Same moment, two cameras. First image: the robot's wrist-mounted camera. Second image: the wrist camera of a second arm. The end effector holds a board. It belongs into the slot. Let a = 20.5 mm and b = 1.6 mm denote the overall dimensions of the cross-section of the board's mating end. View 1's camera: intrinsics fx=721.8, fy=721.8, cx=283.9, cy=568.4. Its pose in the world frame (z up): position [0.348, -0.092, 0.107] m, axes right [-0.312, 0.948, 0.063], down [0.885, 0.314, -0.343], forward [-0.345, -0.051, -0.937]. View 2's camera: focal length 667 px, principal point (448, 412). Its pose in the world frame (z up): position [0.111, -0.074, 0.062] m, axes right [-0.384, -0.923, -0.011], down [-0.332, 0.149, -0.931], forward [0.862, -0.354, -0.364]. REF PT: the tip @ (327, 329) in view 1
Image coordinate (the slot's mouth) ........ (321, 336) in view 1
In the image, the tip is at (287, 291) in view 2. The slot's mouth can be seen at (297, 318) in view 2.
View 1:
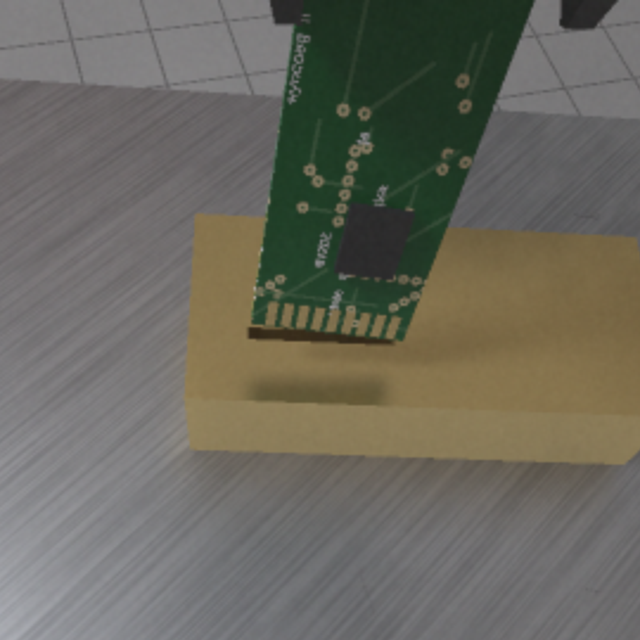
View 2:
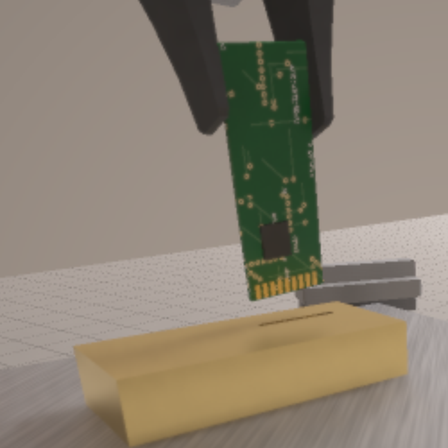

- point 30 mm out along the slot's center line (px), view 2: (285, 195)
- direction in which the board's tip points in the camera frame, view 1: [-0.16, 0.50, 0.85]
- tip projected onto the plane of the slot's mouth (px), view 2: (289, 316)
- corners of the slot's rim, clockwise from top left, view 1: (248, 327), (394, 333), (394, 345), (247, 339)
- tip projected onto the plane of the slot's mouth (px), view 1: (322, 358)

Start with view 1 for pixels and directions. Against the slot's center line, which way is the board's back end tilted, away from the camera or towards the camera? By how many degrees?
away, 11°

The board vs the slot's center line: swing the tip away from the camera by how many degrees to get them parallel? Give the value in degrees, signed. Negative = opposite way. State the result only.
11
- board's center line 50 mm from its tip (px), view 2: (264, 75)
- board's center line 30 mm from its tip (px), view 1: (391, 87)

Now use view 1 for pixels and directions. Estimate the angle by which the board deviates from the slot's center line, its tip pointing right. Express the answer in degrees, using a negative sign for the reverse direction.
-4

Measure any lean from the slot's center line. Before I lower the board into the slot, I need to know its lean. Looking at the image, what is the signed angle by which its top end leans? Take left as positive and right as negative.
-4°

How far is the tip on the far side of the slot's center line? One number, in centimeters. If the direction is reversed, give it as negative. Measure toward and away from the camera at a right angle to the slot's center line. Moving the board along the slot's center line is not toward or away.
-0.4

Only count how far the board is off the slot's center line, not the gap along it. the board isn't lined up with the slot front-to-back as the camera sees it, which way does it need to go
back, away from the camera
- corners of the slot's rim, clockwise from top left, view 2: (257, 324), (330, 311), (334, 312), (260, 326)
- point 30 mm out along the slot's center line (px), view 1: (353, 149)
